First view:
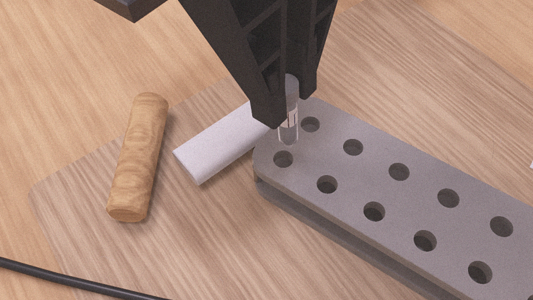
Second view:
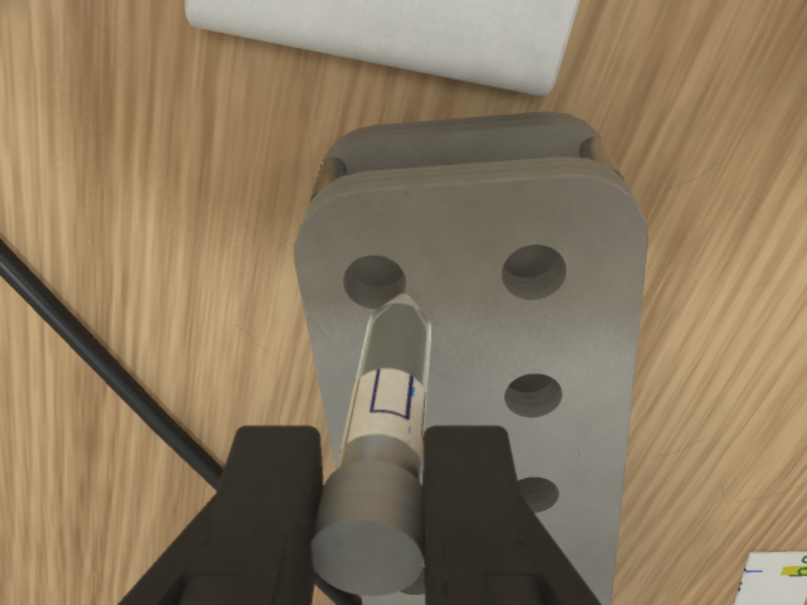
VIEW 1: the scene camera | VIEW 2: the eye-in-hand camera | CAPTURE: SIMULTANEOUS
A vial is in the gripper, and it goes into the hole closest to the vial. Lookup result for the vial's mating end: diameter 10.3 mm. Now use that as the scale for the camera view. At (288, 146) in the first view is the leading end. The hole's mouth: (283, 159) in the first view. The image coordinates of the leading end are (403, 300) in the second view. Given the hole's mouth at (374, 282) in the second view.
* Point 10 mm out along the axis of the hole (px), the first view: (283, 149)
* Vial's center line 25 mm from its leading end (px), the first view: (287, 120)
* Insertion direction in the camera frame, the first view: [0.03, 0.53, 0.85]
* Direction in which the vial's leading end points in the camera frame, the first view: [0.07, 0.51, 0.86]
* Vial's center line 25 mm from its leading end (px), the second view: (390, 393)
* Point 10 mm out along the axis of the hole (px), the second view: (370, 314)
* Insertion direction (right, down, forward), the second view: [0.03, -0.54, 0.84]
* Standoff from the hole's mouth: 6 mm
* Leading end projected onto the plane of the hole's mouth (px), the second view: (404, 281)
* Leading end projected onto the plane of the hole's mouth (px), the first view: (288, 152)
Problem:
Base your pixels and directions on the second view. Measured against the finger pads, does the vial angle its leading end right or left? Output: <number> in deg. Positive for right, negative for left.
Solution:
4
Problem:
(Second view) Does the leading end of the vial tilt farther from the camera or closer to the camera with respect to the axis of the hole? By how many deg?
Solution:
1° farther
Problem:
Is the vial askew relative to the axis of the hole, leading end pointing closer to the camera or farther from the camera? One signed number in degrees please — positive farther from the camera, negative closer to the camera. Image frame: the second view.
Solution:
1
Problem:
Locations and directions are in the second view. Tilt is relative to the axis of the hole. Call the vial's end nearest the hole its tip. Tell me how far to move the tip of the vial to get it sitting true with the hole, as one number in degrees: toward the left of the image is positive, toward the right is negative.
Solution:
3°
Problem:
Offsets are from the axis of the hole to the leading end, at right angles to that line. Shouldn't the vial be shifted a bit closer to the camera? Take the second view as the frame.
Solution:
No
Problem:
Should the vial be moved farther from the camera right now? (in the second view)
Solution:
Yes
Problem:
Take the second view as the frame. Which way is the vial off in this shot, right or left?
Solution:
It's off to the right.
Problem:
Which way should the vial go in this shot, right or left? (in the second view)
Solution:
It should go left.
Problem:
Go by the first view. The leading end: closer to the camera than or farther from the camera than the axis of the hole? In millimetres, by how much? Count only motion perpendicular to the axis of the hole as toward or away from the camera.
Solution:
4 mm farther
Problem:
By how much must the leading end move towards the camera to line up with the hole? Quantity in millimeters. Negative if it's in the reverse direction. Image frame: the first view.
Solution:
4
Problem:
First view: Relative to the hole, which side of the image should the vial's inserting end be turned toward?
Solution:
Left
